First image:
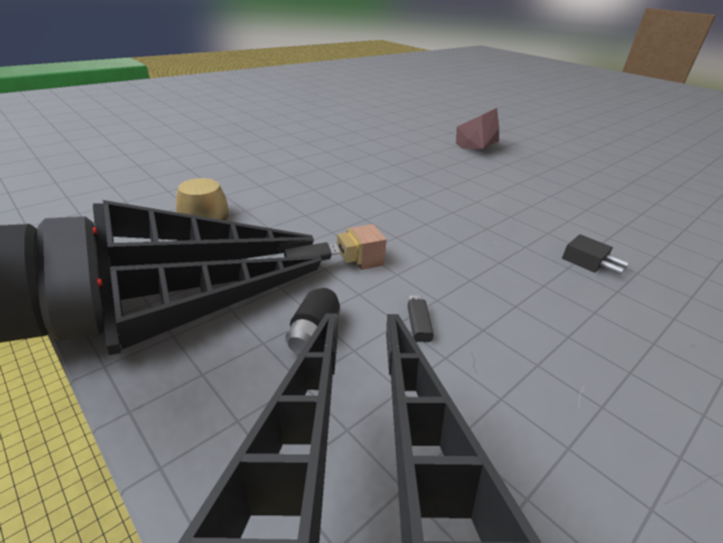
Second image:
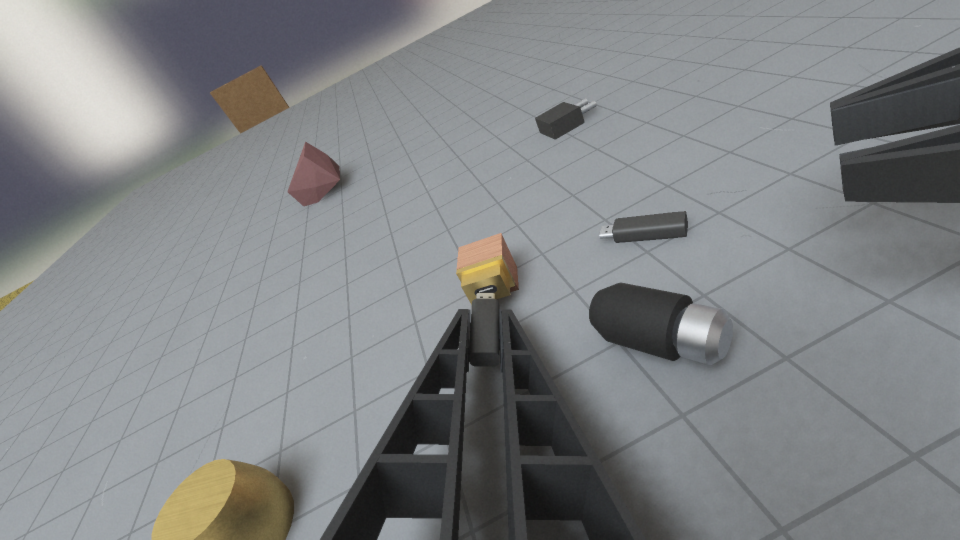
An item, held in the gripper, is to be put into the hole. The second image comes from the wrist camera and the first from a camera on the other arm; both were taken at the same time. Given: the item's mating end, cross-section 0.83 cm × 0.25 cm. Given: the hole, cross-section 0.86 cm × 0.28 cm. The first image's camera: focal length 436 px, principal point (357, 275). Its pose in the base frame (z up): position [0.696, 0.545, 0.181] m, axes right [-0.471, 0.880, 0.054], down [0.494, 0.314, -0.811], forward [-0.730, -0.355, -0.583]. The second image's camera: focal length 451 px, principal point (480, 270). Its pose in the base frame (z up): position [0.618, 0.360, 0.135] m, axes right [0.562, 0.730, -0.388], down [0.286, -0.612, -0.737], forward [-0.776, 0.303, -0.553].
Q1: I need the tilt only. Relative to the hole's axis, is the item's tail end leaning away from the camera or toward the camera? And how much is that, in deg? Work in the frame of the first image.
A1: 0°
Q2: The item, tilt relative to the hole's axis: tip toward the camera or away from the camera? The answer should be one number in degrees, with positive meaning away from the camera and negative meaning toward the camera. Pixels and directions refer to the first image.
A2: 0
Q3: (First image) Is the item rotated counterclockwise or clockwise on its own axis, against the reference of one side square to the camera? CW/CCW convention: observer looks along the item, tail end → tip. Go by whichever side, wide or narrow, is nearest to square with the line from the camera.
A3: Counterclockwise
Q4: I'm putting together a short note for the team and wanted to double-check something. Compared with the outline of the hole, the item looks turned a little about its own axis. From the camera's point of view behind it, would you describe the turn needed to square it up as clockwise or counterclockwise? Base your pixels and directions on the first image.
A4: Counterclockwise
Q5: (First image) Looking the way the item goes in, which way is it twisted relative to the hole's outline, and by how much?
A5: Clockwise, 23°
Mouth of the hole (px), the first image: (341, 248)
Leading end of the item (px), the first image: (338, 248)
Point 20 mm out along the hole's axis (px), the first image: (314, 253)
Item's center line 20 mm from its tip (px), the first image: (311, 253)
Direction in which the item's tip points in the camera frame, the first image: [0.92, -0.18, 0.35]
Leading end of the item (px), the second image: (485, 294)
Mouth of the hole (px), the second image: (485, 290)
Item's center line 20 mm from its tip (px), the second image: (485, 326)
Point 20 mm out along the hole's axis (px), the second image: (485, 321)
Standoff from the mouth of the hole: 3 mm
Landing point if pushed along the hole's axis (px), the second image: (485, 290)
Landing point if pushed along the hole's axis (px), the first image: (341, 248)
